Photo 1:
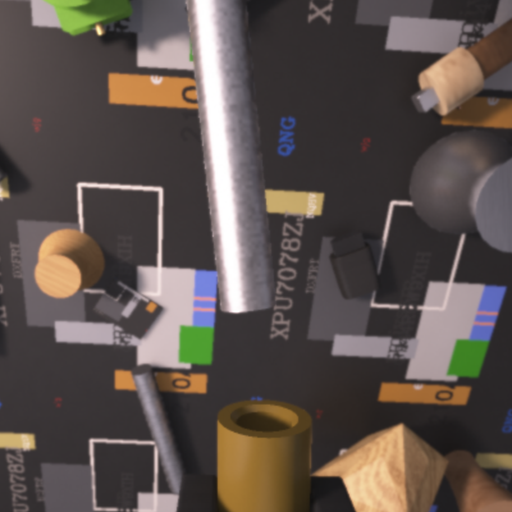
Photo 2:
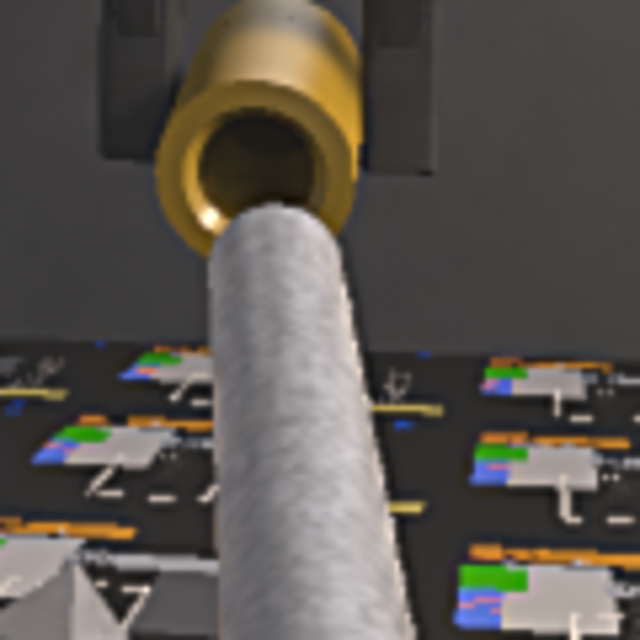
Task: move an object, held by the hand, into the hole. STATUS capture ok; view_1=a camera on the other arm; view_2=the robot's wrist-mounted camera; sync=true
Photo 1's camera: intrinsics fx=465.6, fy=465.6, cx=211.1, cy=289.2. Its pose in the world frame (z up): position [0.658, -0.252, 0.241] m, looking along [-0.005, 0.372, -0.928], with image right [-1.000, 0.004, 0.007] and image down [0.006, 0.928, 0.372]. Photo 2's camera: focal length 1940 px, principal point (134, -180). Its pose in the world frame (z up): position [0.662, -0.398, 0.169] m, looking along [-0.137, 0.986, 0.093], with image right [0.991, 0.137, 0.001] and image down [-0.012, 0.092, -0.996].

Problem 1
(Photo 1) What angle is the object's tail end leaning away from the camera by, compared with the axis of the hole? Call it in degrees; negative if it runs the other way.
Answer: 1

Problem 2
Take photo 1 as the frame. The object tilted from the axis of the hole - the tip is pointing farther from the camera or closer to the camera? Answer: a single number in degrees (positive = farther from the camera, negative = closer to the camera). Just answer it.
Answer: -1

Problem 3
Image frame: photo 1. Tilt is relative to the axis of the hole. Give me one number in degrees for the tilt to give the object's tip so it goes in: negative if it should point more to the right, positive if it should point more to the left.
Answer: +6°

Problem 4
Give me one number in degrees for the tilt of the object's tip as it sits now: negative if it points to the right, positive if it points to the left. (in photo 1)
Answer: -6°
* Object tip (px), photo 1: (248, 306)
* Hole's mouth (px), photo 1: (264, 417)
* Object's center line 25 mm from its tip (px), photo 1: (236, 196)
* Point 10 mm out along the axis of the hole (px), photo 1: (264, 376)
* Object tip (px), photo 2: (274, 268)
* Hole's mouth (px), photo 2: (255, 176)
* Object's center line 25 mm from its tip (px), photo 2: (288, 390)
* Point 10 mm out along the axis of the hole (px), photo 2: (248, 208)
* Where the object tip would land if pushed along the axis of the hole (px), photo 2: (289, 177)
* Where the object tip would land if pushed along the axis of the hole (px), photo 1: (247, 417)
